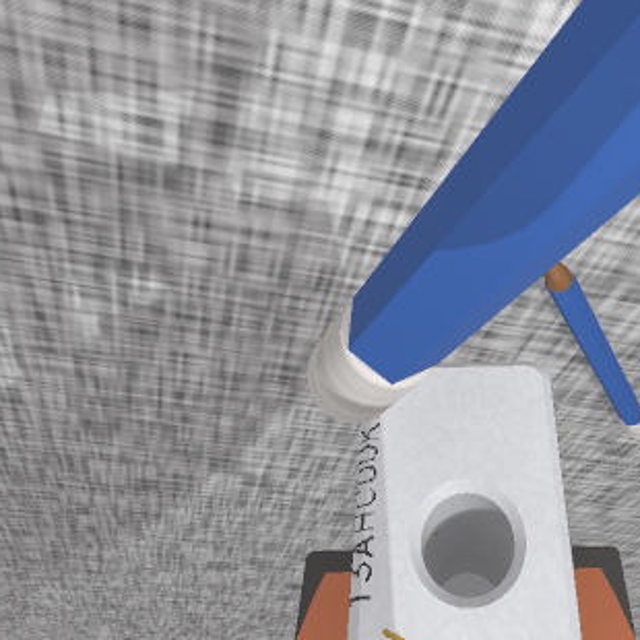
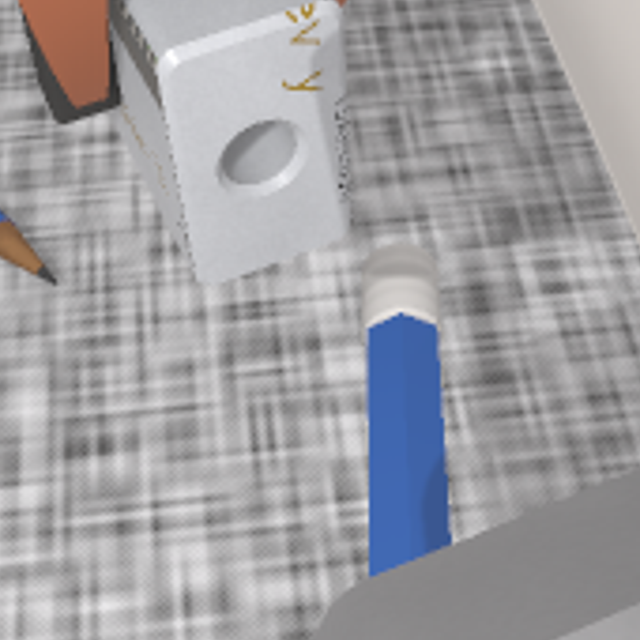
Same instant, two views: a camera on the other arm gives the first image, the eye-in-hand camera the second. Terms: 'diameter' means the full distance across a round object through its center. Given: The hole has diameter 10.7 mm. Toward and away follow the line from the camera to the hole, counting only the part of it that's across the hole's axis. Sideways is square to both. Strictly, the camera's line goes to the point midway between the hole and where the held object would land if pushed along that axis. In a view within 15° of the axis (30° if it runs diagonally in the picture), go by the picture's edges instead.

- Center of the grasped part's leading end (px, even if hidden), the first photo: (350, 377)
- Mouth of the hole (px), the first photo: (467, 539)
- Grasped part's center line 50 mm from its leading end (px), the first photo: (611, 105)
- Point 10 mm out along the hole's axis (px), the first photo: (467, 511)
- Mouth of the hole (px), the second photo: (263, 159)
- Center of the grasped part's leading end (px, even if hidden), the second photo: (399, 266)
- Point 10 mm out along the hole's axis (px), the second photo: (293, 208)
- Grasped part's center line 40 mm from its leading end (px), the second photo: (409, 508)
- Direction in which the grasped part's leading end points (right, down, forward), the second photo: [0.01, -0.71, 0.70]
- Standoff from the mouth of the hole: 15.3 mm
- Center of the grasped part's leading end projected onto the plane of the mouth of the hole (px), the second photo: (351, 193)
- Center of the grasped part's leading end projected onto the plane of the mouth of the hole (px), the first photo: (365, 433)
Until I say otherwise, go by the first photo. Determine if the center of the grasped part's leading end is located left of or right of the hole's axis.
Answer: Left
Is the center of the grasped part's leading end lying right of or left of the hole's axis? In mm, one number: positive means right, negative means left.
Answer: -9.9
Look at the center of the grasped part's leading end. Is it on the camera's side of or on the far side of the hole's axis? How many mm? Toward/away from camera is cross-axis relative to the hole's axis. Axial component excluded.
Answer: Far side, 14.2 mm
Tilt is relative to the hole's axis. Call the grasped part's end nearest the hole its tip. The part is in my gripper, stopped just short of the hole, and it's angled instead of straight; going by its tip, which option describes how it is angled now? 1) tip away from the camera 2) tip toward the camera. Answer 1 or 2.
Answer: 1
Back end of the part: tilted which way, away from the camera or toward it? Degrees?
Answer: Toward the camera, 11.3°
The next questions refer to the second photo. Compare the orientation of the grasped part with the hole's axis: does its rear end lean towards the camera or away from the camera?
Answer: Towards
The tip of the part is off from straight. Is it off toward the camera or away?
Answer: away
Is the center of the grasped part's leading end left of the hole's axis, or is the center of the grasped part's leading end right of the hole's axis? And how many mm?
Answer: Right, 7.5 mm
